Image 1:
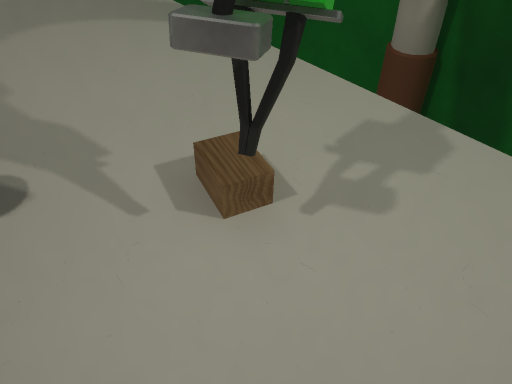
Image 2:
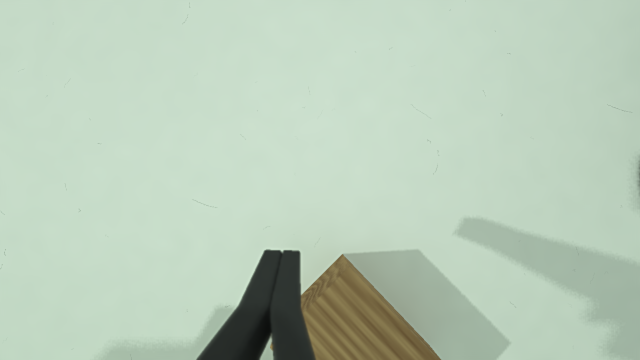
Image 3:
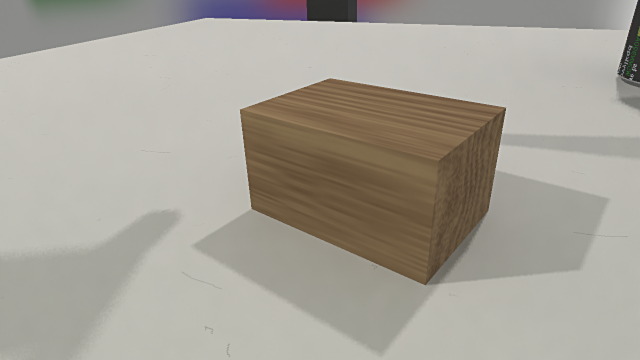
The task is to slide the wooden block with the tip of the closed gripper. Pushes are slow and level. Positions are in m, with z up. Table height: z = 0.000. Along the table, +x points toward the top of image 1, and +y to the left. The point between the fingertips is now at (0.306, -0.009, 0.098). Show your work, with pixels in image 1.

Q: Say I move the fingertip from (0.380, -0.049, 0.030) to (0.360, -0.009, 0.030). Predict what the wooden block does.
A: Center of mass: (232, 172)
Path: (283, 165) to (247, 176)
Looking along the push, its line passes 0.021 m left of the center of mass.
Pushing on the left turns it clockwise.
Answer: It slides, and turns clockwise by about 25° (seen from above).
